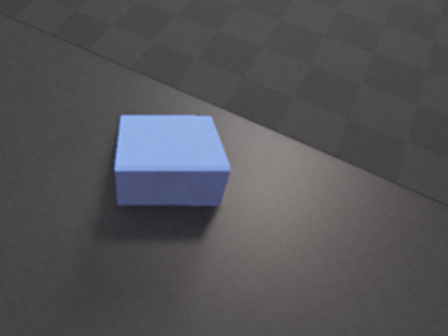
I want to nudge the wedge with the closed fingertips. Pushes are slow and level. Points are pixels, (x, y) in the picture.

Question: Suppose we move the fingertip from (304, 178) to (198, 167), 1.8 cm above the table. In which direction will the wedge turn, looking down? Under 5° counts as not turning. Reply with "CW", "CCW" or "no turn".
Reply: CW
